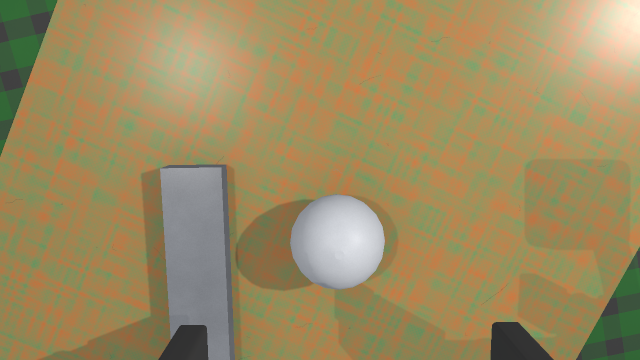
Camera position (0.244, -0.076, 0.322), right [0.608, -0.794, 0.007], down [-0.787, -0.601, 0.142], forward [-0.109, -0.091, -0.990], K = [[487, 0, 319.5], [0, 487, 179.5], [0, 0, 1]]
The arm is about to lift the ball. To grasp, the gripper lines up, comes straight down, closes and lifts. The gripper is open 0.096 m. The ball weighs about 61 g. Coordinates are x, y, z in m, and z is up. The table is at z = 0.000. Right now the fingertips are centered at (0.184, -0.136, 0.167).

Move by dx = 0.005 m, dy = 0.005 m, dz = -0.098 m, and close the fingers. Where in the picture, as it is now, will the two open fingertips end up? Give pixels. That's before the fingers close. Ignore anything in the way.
(247, 256) and (425, 254)

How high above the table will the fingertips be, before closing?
0.068 m

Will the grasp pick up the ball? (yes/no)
no

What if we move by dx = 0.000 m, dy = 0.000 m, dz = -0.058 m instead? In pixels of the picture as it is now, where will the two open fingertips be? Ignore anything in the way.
(236, 295) and (445, 294)

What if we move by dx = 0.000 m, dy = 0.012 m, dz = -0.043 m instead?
(208, 293) and (433, 291)

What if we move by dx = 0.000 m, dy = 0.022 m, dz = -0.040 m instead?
(187, 282) and (416, 280)

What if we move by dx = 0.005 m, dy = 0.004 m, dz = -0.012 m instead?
(216, 327) and (479, 324)
